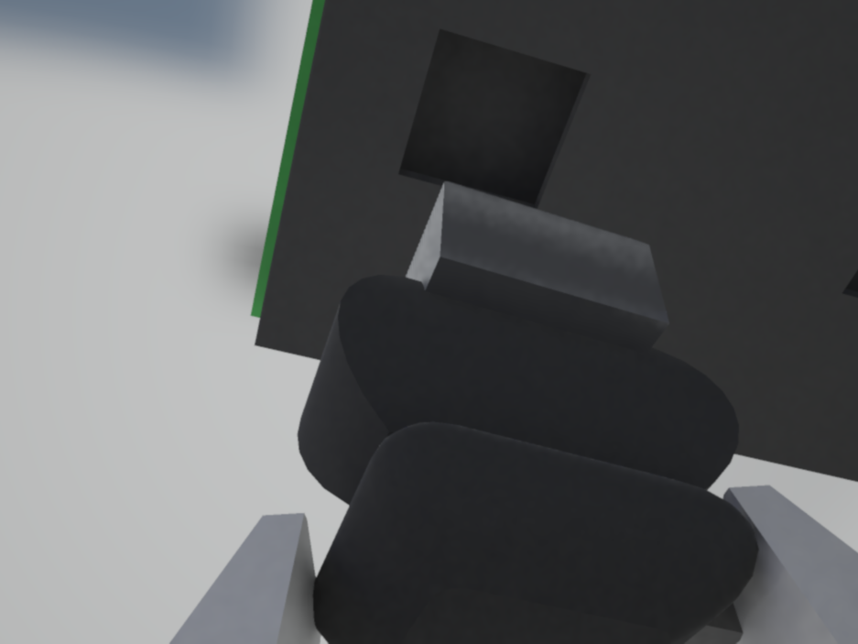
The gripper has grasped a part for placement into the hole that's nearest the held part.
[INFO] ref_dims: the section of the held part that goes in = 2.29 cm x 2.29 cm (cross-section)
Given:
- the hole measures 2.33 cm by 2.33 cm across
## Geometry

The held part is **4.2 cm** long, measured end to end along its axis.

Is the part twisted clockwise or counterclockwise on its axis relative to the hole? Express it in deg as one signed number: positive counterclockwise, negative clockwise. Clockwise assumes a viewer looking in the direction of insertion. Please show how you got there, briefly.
Across its tip, its midline runs from (416, 259) to (594, 311)
Matched to the hole, that would run from (414, 263) to (596, 308)
So it's rolled about 2° clockwise
Answer: -2

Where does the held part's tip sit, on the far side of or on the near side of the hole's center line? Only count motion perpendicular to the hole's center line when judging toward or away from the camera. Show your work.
Tip at (507, 286), hole at (491, 126)
Gap along the axis ≈ 40.4 mm
Pushed straight in, it lands at (486, 150)
Its miss has a component of 23.2 px to the far side
Scale that way ≈ 6.17 px/mm
Offset = 23.2 / 6.17 = 3.8 mm
Answer: Far side

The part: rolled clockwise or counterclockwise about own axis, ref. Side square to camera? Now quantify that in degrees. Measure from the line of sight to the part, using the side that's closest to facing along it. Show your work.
Across its tip, its midline runs from (416, 259) to (594, 311)
Square to the camera, that would run from (412, 290) to (604, 282)
So it's rolled about 24° clockwise
Answer: Clockwise, 24 degrees

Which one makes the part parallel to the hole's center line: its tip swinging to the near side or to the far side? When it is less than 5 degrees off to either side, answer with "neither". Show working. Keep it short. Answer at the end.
If it were straight, the part would be seen about 32° from end-on
It's seen about 40° from end-on
Its back end leans 40 - 32 = 8° to the far side, so its tip points to the near side
Answer: Far side

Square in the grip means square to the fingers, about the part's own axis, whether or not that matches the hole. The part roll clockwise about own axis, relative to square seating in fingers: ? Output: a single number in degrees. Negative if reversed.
20

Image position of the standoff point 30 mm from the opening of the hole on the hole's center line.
(506, 213)

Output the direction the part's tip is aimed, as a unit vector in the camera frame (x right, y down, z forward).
[0.04, -0.67, 0.74]

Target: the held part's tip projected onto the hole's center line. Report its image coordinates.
(513, 255)
